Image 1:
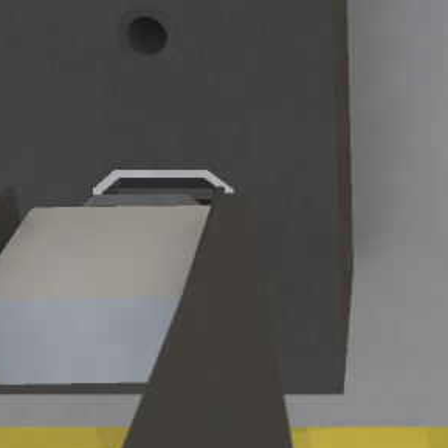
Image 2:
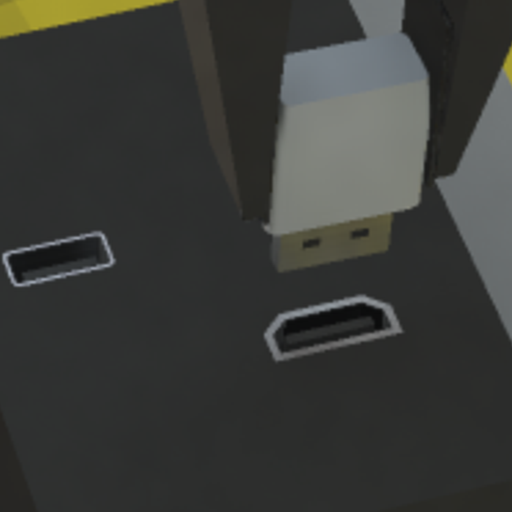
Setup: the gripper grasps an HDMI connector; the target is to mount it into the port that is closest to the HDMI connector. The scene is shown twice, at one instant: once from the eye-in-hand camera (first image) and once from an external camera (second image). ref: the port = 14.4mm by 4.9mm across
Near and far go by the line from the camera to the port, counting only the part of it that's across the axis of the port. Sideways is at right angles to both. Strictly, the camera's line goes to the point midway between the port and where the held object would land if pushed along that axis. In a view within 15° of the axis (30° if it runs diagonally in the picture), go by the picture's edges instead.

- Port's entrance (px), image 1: (163, 196)
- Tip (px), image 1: (142, 212)
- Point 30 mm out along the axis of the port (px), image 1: (109, 327)
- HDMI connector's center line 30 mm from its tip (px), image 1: (86, 341)
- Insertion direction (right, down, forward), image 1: [0.00, -0.48, 0.88]
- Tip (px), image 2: (326, 250)
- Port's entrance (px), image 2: (330, 326)
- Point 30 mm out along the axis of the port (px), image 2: (346, 165)
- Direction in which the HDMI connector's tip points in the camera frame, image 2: [0.01, 0.68, 0.73]
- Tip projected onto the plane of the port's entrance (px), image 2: (320, 307)
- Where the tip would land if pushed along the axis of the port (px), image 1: (160, 172)

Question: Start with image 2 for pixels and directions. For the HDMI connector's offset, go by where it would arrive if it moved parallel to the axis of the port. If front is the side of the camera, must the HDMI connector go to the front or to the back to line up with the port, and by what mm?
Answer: To the front, 2.8 mm.

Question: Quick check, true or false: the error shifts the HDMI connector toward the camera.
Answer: False

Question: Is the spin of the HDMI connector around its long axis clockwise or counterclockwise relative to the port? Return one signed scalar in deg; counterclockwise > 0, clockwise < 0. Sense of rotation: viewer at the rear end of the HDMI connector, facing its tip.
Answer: 0

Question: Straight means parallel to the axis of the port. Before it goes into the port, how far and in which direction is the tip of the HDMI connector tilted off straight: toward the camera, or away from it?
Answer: 4° toward the camera
